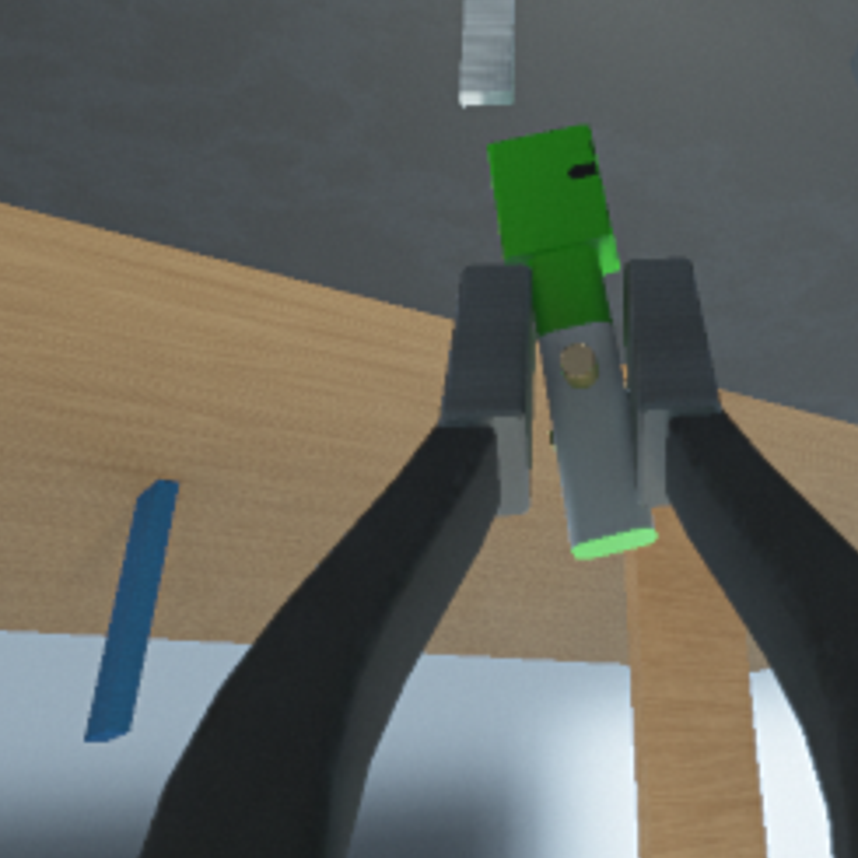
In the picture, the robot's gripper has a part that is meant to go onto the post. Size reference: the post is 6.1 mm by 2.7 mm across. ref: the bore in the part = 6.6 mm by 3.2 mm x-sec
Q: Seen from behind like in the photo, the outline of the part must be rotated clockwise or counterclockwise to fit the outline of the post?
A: clockwise

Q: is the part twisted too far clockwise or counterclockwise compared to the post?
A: counterclockwise

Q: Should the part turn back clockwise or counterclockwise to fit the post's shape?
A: clockwise

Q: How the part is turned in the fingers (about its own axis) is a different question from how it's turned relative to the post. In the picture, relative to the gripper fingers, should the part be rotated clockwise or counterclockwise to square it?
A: It should be rotated clockwise.

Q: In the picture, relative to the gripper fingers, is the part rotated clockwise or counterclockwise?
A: It's rotated counterclockwise.

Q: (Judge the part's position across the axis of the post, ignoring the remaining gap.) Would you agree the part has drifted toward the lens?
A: No

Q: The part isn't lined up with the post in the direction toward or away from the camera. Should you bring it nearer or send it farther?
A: Nearer

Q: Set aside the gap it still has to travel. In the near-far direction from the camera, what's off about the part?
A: It's too far from the camera.

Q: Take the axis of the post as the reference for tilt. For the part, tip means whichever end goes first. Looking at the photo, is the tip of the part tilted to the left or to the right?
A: To the left.

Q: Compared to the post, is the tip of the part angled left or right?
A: Left.

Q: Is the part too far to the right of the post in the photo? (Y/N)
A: Y
